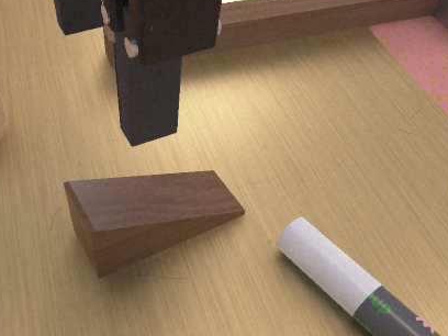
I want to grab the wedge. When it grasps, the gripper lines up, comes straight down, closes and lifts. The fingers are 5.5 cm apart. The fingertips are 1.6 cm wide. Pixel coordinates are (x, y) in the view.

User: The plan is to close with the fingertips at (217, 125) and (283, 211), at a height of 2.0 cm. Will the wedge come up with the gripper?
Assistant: No.
